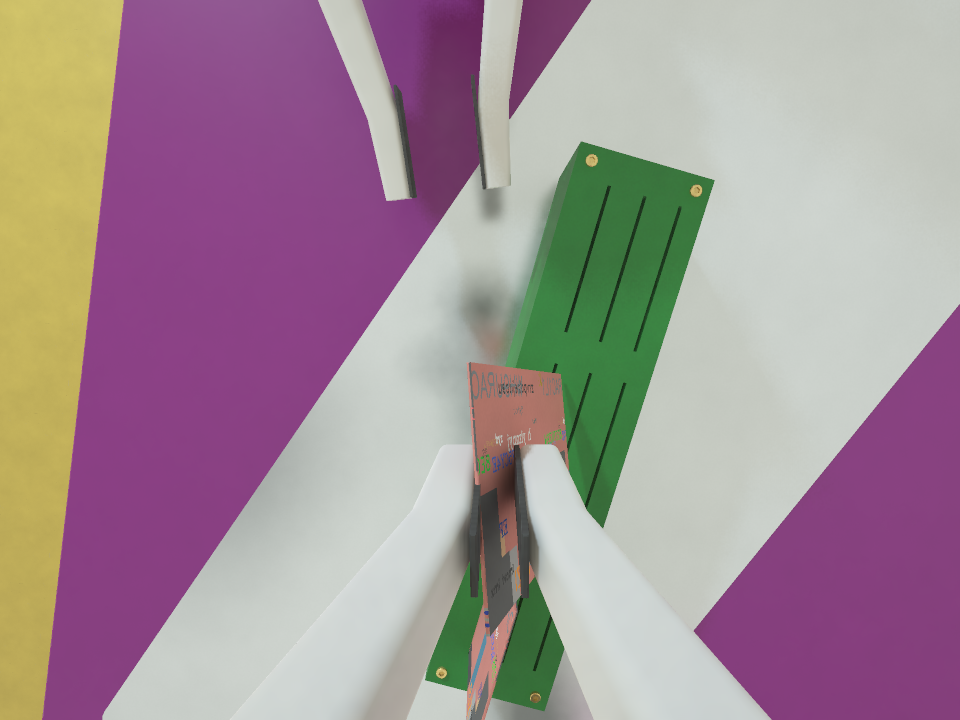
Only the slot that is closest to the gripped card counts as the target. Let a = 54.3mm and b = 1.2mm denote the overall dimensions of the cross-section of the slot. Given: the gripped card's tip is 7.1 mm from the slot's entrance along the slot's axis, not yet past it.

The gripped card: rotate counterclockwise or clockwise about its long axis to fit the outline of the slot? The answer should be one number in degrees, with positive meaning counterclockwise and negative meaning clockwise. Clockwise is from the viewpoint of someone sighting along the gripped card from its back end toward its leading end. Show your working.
Across its leading end, its midline runs from [560, 377] to [572, 520]
Matched to the slot, that would run from [586, 380] to [545, 514]
So it's rolled about 22° counterclockwise
=> -22

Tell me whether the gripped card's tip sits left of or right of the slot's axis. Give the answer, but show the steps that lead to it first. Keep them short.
Leading end at [566, 448], slot at [569, 441]
Gap along the axis ≈ 7.1 mm
Pushed straight in, it lands at [562, 442]
Its miss has a component of 6.8 px left
Scale that way ≈ 2.65 px/mm
Offset = 6.8 / 2.65 = 2.6 mm
=> Left

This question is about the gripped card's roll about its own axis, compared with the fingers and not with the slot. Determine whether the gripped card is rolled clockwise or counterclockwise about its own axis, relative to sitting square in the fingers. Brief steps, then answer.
Across its leading end, its midline runs from [560, 377] to [572, 520]
Square in the fingers, that would run from [565, 377] to [567, 519]
So it's rolled about 4° counterclockwise
=> Counterclockwise

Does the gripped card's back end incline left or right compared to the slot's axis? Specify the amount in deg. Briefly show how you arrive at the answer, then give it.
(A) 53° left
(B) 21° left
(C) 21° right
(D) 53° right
Leading end at [566, 448]
50 mm back along its center line: [527, 468]
If it were straight, that would be at [598, 502]
The difference has a component of 68.8 px left
At about 3.77 px/mm, that's 68.8 / 3.77 = 18.2 mm
Its back end leans asin(18.2 / 50) = 21° that way, so its leading end points right
=> B

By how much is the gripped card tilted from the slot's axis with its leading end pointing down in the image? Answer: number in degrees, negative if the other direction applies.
9

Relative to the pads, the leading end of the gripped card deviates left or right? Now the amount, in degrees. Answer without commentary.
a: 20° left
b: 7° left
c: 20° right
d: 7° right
c

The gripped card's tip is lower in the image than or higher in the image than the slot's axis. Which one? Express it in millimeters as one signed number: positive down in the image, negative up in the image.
0.3

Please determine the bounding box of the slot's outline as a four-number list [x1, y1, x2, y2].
[548, 375, 591, 506]

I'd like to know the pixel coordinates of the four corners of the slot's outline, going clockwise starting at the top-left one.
[588, 375], [591, 376], [551, 506], [548, 505]

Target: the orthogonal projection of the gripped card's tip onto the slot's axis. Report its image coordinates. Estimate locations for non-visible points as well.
[573, 447]
